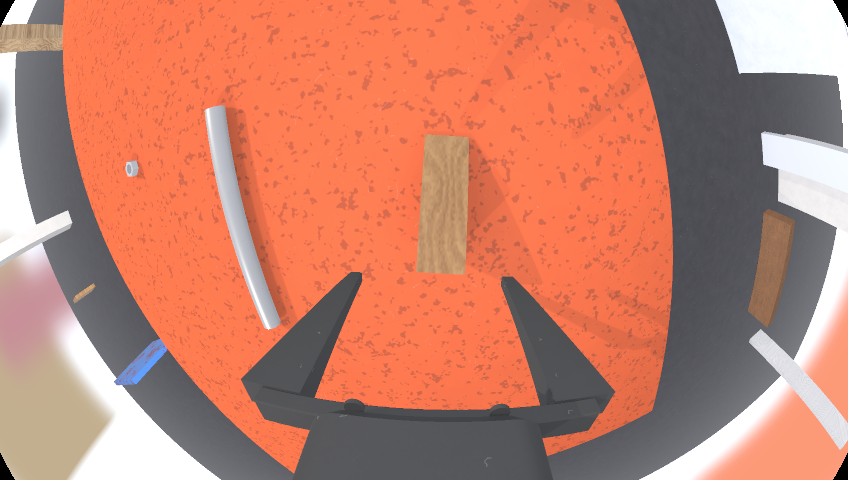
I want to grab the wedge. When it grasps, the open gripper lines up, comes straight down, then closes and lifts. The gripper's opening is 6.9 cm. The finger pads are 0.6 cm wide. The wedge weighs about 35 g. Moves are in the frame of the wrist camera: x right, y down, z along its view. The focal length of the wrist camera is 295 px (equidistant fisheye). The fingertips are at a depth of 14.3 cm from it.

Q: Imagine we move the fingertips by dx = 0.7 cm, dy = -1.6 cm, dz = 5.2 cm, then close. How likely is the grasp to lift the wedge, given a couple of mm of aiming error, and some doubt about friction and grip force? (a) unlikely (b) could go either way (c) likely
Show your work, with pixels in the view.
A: Open fingertips: (388, 243) and (491, 246)
Their height above the table: 2.3 cm
Way in: clear.
The fingers overlap it by 2.1 cm from their tips.
Width at the pads: 2.9 cm
Once gripped, the pads press on it head-on.
Weight: about 35 g
Center of mass: (442, 214), 1.9 cm horizontally from the middle of where it's gripped
The pads can hold that.
Answer: c

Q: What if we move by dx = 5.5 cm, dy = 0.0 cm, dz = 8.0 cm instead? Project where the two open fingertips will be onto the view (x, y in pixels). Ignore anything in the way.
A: (456, 263) and (541, 265)

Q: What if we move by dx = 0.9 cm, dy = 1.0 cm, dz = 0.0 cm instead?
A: (379, 297) and (517, 300)
